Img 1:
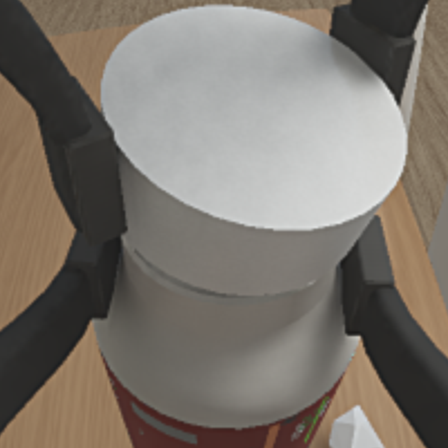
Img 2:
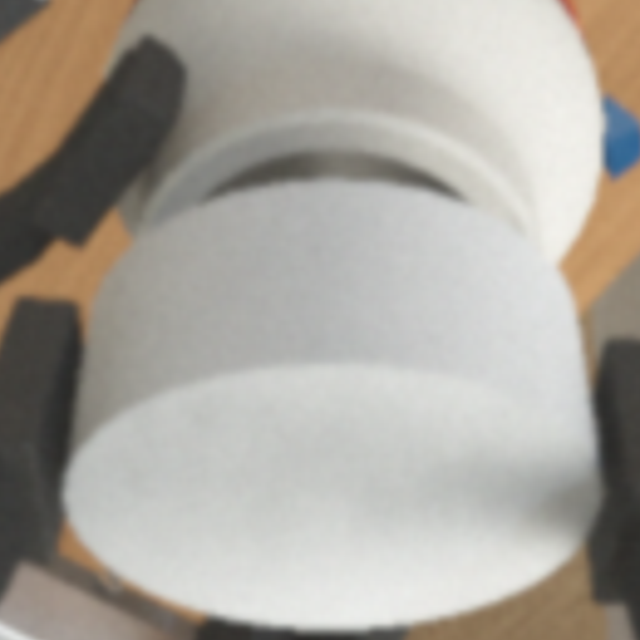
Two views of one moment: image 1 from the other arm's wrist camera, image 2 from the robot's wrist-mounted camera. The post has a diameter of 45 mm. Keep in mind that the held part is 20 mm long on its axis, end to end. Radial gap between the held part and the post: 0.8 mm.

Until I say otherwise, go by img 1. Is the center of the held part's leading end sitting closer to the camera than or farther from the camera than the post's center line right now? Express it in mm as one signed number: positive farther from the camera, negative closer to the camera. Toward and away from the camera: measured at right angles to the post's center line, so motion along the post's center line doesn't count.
-0.1
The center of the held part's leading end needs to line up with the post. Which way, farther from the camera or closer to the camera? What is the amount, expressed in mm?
Farther, 0.1 mm
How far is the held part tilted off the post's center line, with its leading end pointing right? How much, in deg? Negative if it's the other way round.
-10
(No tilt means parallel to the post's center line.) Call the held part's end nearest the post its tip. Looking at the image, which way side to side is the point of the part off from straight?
Left
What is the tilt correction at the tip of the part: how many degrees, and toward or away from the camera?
8° toward the camera
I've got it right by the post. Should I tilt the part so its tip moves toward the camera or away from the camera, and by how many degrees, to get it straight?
Tip toward the camera, 8°
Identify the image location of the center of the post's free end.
(233,206)
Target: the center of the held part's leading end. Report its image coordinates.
(235,173)
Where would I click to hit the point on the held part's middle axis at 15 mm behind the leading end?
(254,117)
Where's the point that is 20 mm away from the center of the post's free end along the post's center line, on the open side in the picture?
(238,125)
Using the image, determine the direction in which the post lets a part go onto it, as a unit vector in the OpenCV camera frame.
[-0.03, 0.70, 0.71]
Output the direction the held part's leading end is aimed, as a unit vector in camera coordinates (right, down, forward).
[-0.19, 0.58, 0.79]
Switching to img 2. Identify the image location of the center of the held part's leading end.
(333,350)
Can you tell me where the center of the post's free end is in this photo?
(337,295)
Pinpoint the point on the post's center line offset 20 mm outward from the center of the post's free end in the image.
(327,426)
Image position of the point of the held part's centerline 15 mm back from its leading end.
(333,476)
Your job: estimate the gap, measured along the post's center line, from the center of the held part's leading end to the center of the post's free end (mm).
8.9 mm
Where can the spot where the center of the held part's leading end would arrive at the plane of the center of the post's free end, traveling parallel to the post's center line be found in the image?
(337,296)
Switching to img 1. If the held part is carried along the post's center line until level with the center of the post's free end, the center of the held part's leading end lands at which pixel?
(233,207)
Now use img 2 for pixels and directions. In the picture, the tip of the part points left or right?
left
